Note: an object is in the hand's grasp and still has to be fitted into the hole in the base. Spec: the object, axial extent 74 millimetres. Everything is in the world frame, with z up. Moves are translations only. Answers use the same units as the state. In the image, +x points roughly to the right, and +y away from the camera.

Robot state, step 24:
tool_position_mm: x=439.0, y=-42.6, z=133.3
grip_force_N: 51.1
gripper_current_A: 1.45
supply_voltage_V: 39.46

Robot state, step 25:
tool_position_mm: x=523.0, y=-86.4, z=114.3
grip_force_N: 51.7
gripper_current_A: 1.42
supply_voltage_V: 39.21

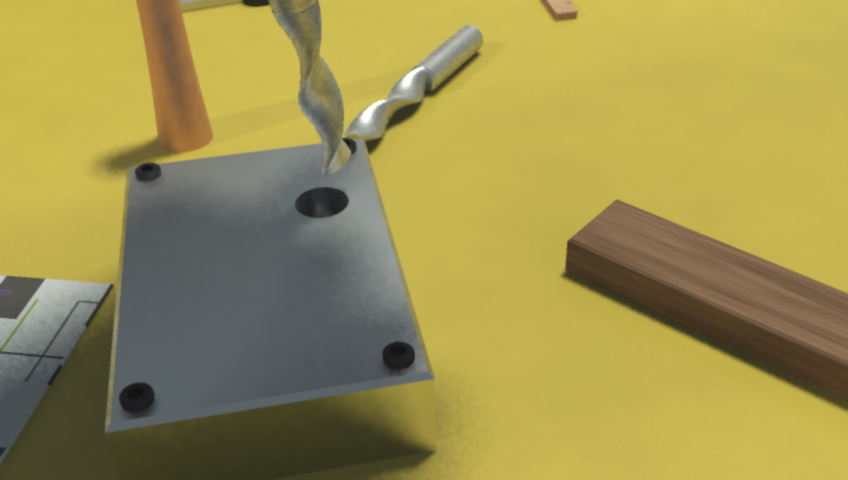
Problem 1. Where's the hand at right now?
x=523.0, y=-86.4, z=114.3
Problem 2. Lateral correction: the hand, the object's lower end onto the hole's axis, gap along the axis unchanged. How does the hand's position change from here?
x=-3.7, y=-3.1, z=0.0
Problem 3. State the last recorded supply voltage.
39.21 V
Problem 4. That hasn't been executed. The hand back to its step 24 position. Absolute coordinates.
x=439.0, y=-42.6, z=133.3
